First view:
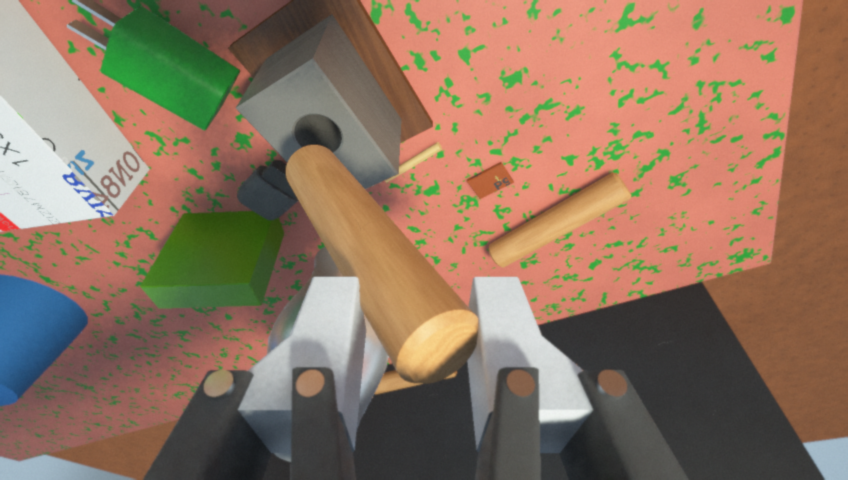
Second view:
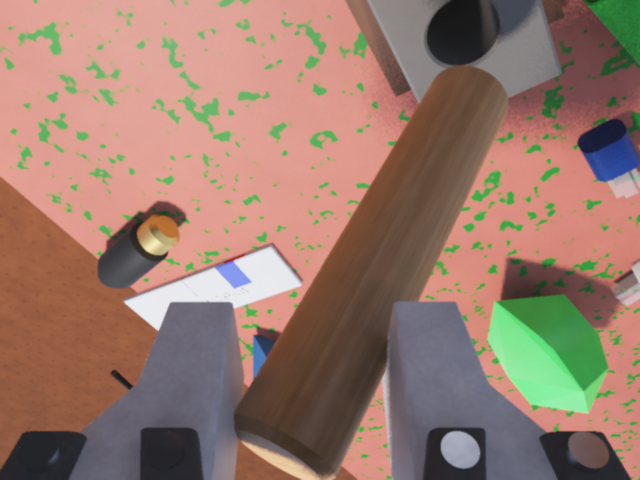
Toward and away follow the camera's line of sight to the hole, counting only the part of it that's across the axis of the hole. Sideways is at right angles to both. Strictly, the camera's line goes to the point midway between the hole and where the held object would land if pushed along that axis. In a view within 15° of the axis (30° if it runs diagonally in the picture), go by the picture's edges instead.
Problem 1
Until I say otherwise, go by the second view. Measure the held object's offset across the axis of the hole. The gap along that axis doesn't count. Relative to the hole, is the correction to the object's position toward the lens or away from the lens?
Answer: Toward the lens
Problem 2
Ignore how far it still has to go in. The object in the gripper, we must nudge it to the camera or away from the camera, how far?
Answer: To the camera, 1 mm.
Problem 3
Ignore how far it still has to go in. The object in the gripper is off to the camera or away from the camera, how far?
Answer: Away from the camera, 1 mm.
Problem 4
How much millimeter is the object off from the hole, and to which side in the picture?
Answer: 4 mm to the left
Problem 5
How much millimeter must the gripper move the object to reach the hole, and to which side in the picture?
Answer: 4 mm to the right
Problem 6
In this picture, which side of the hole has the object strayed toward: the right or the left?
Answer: It has strayed toward the left.
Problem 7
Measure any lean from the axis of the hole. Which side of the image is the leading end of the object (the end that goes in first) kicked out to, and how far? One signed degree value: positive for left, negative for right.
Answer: -29°
